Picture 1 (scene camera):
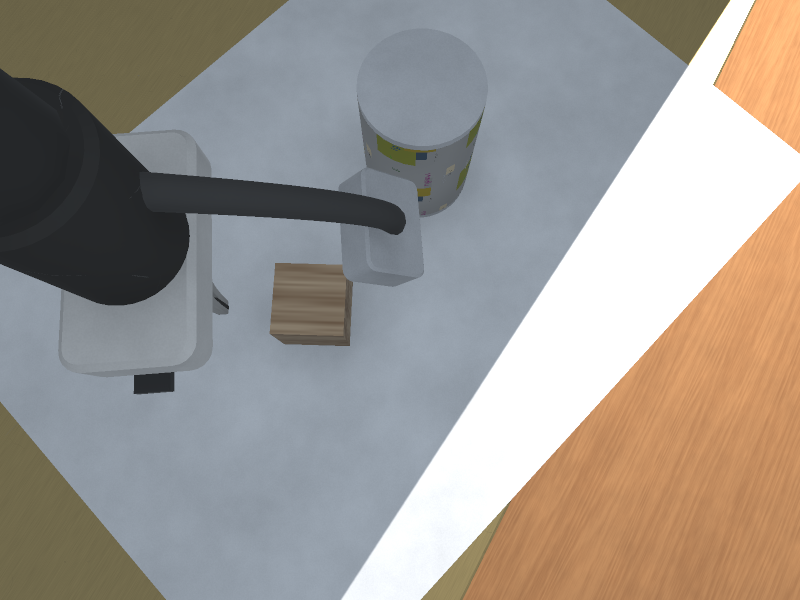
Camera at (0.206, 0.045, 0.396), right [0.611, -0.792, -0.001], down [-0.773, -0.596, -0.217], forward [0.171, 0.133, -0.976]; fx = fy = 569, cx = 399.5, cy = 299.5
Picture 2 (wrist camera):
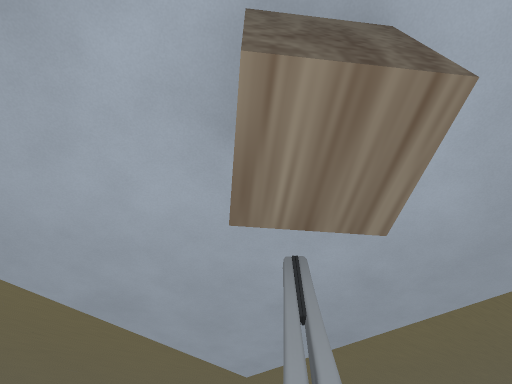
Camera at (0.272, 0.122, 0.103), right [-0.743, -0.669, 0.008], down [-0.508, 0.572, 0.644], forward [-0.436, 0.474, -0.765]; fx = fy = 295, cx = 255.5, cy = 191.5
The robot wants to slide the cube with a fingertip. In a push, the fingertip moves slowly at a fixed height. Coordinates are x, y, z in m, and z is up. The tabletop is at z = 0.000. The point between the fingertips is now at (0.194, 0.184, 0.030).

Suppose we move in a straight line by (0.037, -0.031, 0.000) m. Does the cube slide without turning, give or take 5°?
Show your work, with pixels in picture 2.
The push goes from (294, 260) to (283, 162).
In picture 2, it goes mostly up.
The center of mass is at (315, 120). Projected to the push's height, it's at (318, 131).
The push's line passes left of the center of mass.
Pushing up, left of the center of mass, turns it clockwise.
Answer: No
